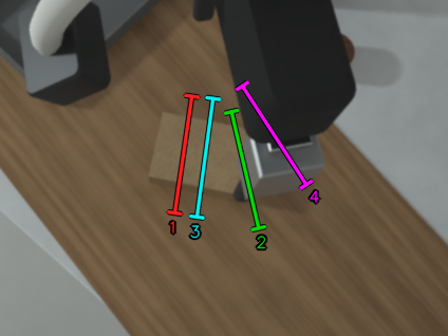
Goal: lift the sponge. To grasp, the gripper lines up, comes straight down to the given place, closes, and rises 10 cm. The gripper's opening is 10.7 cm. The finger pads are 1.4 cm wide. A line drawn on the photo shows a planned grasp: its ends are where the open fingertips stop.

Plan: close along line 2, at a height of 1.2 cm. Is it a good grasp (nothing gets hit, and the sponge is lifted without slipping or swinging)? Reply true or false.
true
